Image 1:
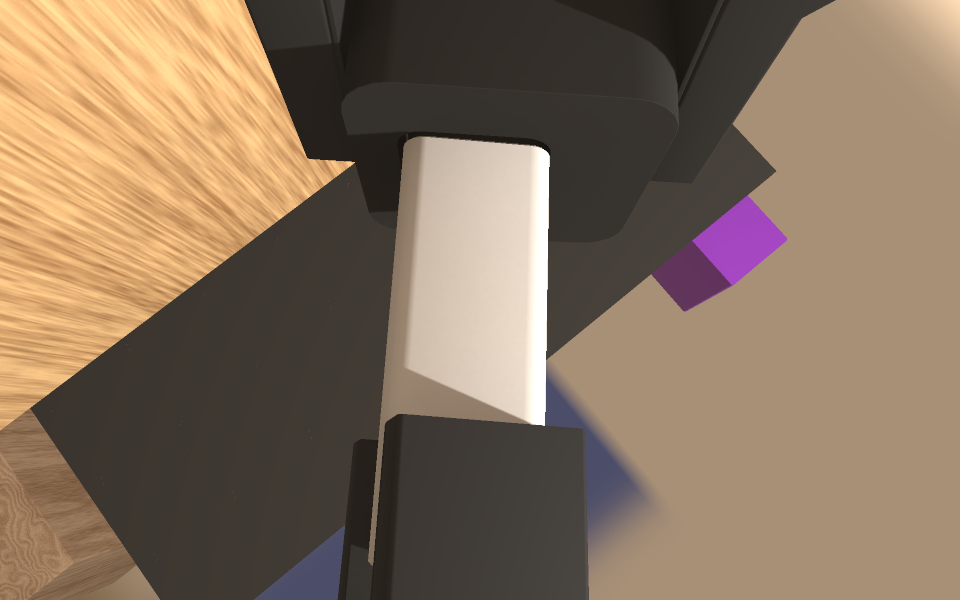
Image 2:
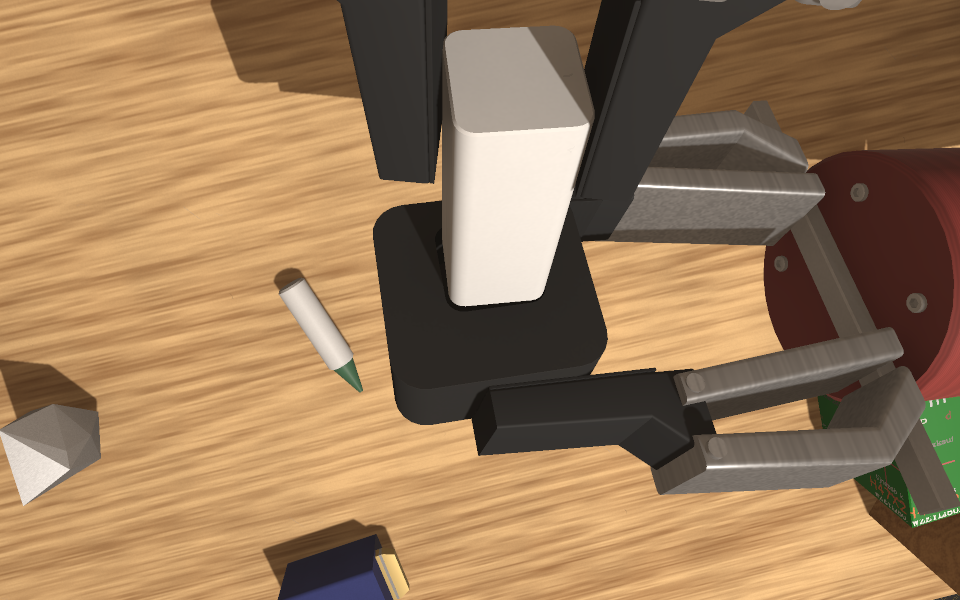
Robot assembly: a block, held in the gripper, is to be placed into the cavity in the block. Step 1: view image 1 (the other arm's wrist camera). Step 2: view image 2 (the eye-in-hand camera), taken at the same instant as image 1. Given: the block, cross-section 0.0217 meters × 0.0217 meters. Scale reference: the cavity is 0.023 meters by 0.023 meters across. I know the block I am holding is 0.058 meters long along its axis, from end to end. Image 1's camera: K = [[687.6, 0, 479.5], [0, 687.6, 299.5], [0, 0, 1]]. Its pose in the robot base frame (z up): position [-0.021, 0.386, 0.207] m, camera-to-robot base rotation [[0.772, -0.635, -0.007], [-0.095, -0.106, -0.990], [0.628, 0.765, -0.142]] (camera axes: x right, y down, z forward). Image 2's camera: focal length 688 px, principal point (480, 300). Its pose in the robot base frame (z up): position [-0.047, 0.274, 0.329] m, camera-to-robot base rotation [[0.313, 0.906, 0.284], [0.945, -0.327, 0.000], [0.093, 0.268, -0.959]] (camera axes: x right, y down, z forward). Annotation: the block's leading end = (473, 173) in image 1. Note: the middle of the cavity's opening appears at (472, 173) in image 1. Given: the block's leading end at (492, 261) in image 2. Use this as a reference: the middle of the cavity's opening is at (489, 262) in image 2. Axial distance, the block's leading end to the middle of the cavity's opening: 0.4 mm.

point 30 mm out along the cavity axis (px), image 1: (461, 355)
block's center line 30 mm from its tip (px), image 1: (463, 358)
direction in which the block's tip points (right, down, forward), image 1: [0.04, -0.96, 0.29]
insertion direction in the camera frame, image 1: [0.05, -0.95, 0.31]
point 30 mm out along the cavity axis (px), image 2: (501, 184)
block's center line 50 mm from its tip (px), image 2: (512, 112)
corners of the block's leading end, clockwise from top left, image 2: (442, 226), (529, 220), (544, 298), (451, 306)
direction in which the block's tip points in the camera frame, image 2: [-0.05, 0.44, 0.90]
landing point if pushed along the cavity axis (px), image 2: (492, 262)
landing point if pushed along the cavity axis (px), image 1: (473, 171)

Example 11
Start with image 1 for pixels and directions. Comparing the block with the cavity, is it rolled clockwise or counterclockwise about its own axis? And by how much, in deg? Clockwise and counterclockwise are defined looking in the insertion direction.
clockwise, 3°

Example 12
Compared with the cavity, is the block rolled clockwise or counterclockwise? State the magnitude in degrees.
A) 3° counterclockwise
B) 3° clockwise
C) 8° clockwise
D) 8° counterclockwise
B

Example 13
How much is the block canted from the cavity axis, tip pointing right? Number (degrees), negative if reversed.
-1

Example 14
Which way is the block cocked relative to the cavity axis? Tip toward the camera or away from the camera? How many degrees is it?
toward, 1°

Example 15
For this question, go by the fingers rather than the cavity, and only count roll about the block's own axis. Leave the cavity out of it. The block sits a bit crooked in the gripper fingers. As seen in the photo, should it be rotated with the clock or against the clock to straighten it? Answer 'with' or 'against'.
with

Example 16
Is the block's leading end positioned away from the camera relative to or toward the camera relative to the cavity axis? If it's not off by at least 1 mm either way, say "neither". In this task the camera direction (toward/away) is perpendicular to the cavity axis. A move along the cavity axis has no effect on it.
neither

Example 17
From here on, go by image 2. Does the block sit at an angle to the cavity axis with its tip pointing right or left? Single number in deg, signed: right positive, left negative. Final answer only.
1
